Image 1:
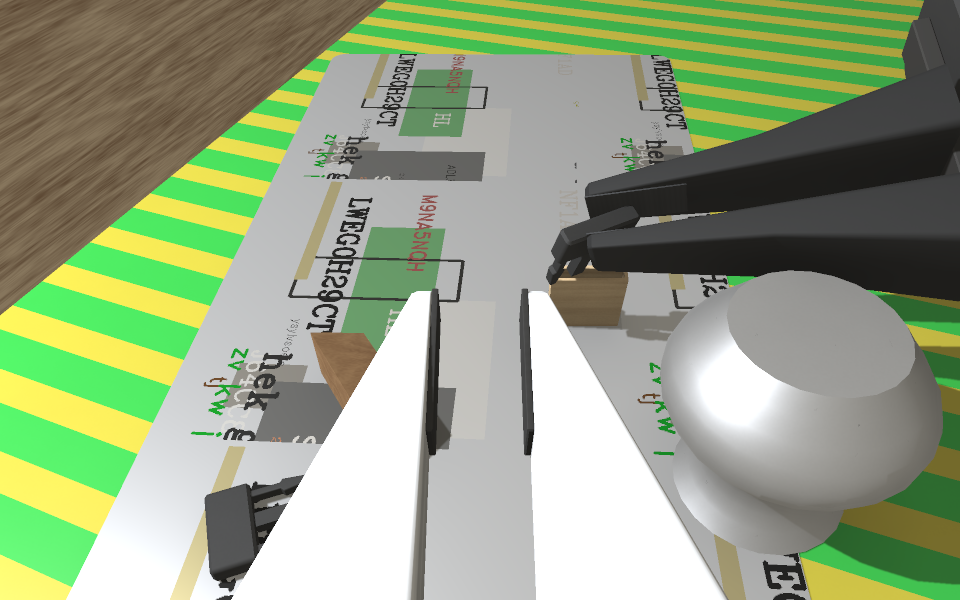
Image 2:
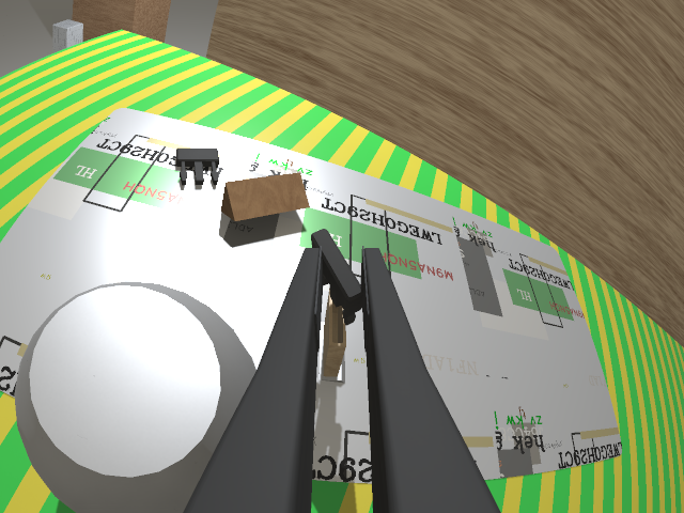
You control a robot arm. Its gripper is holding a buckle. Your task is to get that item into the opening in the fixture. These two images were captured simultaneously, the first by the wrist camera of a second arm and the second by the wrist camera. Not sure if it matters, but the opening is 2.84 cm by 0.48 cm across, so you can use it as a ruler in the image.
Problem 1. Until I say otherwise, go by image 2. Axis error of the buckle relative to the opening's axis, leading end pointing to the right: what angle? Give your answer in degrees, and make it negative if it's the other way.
5
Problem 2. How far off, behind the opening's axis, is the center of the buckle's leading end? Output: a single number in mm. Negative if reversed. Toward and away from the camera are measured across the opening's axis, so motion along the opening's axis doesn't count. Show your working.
Image 2: leading end at (337, 301), opening at (337, 314)
Image 1: leading end at (574, 270), opening at (589, 273)
Let g be the gap along the axis, d the offset away from image 2's camera, and s the offset to the right in image 2
s ≈ -1.2 mm
In image 2 it looks 6.2 mm out along the axis: 0.53 g + 0.85 d + 0.01 s = 6.2
In image 1 it looks -6.1 mm across the axis (right is positive): -1.0 d - 0.03 s = -6.1
Solving: g = 1.9 mm, d = 6.1 mm
=> 6.1
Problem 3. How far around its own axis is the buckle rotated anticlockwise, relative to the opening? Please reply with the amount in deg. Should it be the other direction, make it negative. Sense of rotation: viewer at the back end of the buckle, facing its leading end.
28
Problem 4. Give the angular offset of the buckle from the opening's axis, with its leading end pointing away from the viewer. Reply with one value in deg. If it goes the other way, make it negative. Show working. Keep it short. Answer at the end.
If it were straight, the buckle would be seen about 34° from end-on
It's seen about 23° from end-on
Its back end leans 34 - 23 = 11° toward the viewer, so its leading end points away from the viewer
=> 11
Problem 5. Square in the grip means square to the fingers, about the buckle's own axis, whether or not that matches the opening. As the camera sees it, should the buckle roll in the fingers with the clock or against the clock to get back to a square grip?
with the clock
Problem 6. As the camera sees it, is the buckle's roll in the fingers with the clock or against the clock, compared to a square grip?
against the clock
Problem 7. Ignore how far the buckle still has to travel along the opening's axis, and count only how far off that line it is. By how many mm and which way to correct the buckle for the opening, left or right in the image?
1.2 mm right
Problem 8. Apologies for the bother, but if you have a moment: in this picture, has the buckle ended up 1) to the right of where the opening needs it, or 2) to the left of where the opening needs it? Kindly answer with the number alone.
2
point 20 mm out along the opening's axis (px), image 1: (594, 243)
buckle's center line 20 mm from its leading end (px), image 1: (588, 246)
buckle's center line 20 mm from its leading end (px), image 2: (336, 281)
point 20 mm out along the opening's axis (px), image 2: (342, 289)
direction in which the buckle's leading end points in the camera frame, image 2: [0.00, 0.50, 0.87]
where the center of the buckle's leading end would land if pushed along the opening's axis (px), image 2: (336, 303)
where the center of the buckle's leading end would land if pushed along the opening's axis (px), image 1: (573, 273)
